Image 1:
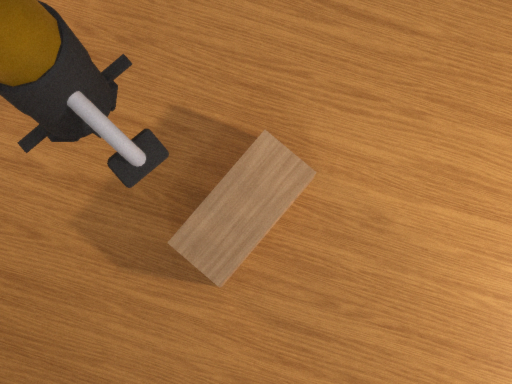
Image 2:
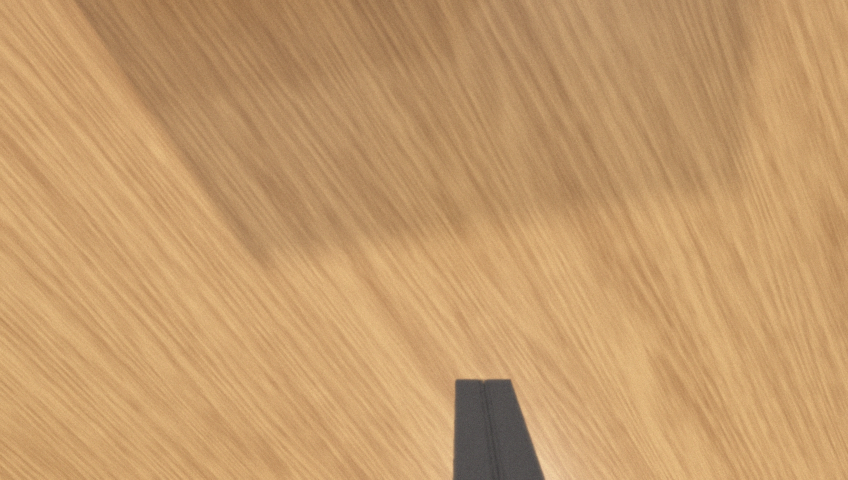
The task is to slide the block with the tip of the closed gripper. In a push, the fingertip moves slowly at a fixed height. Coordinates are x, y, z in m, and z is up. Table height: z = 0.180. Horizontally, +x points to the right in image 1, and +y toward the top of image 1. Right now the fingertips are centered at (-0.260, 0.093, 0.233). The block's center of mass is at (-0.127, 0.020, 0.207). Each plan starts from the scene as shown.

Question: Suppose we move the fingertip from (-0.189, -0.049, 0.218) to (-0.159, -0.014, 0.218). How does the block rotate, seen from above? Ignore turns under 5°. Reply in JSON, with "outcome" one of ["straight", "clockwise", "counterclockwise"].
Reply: {"outcome": "straight"}

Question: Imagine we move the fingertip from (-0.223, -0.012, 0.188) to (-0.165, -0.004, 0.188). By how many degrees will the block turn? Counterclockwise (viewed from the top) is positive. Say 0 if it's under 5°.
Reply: 15

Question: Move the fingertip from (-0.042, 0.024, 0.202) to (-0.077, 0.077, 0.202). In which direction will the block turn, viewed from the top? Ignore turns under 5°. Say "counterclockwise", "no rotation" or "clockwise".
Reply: counterclockwise

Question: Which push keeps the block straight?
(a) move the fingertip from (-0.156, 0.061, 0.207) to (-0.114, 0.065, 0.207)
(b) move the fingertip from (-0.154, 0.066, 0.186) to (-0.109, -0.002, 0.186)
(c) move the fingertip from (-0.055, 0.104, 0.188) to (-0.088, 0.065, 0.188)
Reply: (c)
